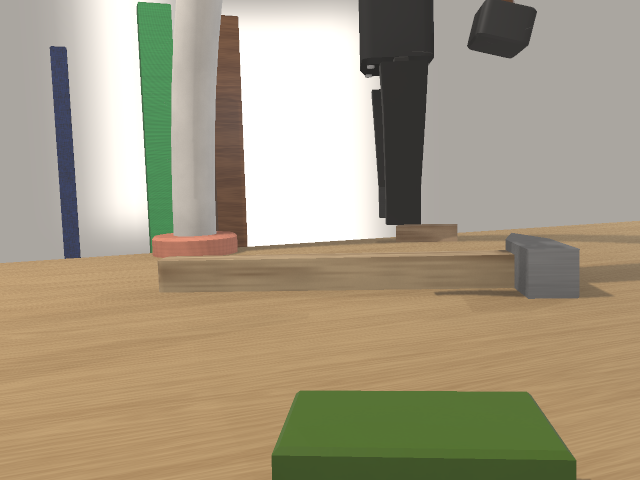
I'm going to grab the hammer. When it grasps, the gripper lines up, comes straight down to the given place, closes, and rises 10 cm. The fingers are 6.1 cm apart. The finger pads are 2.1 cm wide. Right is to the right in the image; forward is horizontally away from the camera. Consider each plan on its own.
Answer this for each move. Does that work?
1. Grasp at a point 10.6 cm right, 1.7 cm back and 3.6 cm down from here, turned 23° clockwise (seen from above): No.
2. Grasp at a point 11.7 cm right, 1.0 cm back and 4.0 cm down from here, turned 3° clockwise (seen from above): No.
